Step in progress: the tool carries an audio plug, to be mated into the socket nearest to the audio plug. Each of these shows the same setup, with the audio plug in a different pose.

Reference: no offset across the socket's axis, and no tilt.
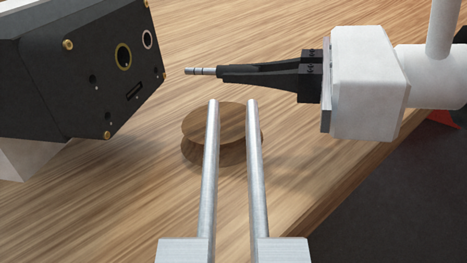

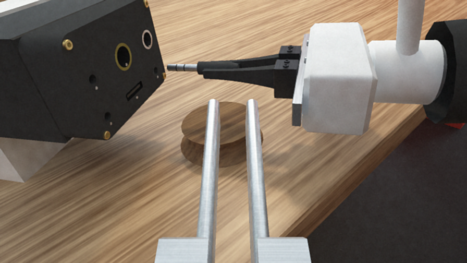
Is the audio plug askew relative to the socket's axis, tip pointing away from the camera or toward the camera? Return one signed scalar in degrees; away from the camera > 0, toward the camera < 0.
0
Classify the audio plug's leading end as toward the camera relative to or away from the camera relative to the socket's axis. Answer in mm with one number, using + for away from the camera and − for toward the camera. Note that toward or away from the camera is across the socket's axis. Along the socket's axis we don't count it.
+1.4
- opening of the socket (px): (155, 70)

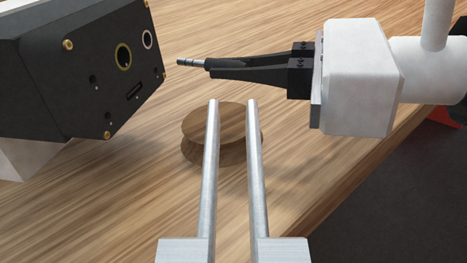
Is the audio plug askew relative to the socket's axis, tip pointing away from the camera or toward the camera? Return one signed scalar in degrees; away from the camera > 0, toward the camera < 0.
+11
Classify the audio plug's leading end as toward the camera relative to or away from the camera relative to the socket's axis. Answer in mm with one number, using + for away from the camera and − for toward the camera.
-2.2
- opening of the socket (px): (155, 70)

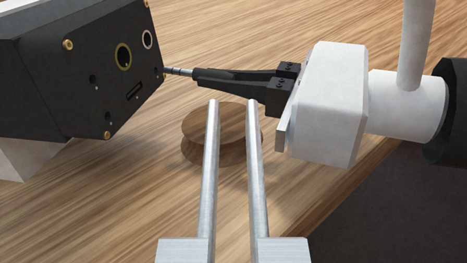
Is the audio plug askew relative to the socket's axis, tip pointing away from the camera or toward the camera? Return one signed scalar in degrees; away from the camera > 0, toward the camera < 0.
+4
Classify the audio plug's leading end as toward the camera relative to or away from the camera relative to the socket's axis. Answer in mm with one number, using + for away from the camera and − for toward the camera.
-4.2
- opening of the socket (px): (155, 70)

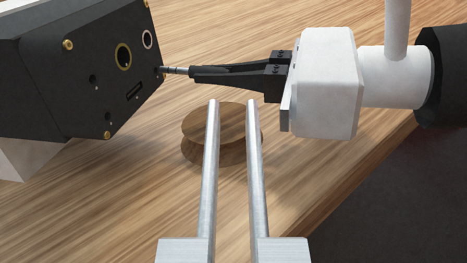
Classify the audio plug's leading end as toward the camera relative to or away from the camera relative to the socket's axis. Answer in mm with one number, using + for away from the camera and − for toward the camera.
0.0
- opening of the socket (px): (155, 70)

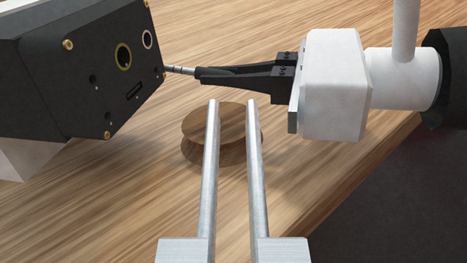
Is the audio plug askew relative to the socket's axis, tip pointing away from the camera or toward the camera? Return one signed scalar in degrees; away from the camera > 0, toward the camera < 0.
-3
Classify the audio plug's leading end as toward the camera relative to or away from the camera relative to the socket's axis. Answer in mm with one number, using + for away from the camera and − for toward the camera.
-1.1
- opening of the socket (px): (155, 70)

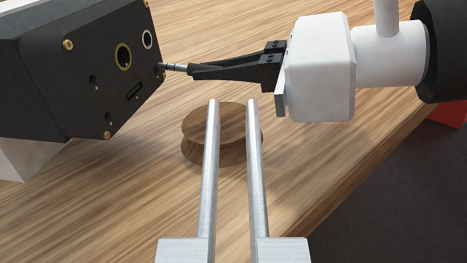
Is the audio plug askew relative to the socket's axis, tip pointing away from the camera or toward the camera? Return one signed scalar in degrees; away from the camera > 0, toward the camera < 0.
-2
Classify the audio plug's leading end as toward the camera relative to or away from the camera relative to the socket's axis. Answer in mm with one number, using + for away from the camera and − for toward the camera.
+2.7
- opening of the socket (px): (155, 70)

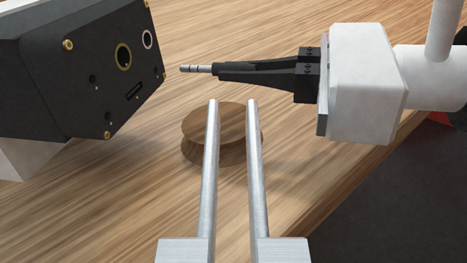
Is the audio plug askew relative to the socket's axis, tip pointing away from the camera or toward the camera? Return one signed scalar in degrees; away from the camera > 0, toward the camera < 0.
0
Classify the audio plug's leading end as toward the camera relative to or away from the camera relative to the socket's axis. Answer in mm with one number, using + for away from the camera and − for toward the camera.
-5.0
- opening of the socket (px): (155, 70)
